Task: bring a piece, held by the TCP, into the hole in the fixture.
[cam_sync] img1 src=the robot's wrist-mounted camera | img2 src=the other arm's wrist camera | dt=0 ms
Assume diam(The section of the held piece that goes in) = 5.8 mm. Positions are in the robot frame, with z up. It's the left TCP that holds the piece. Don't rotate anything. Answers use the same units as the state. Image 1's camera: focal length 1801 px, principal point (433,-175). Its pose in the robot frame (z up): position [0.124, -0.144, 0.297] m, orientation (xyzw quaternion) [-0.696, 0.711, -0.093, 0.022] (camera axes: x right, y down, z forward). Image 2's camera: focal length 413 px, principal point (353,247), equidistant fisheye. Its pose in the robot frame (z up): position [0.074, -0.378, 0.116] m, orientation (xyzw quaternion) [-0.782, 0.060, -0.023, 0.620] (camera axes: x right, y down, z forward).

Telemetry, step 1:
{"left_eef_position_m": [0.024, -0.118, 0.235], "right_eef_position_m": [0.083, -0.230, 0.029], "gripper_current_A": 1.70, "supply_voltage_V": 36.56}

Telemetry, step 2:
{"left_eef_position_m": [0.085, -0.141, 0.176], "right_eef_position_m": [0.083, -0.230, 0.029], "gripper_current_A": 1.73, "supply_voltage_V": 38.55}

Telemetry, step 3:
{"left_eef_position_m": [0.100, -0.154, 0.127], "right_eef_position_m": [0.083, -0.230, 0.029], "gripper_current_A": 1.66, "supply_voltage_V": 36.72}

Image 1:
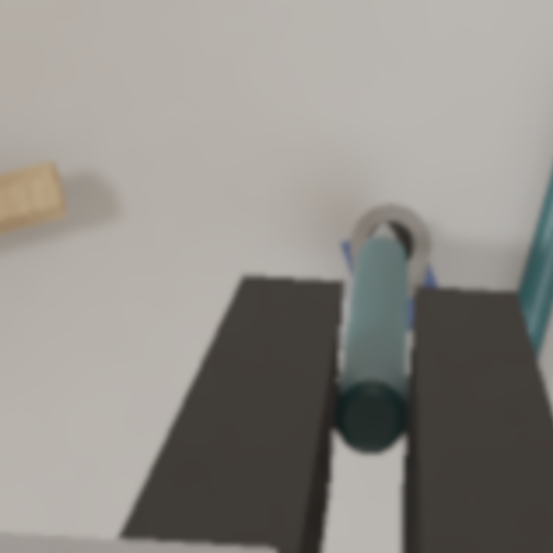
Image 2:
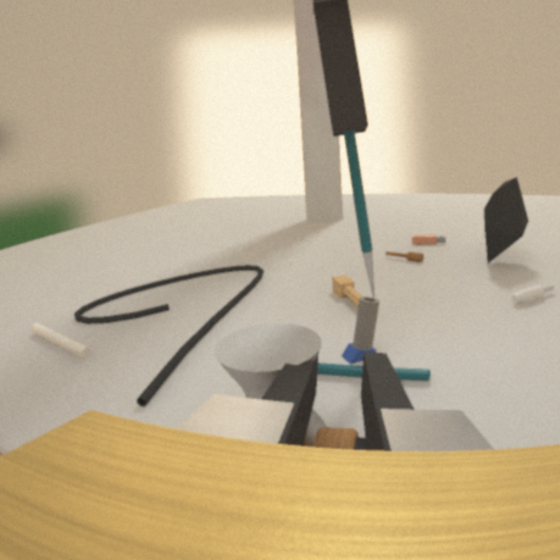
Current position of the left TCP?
[0.100, -0.154, 0.127]

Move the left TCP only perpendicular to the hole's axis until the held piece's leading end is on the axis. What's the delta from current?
[-0.002, -0.001, 0.000]

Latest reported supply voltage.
36.72 V
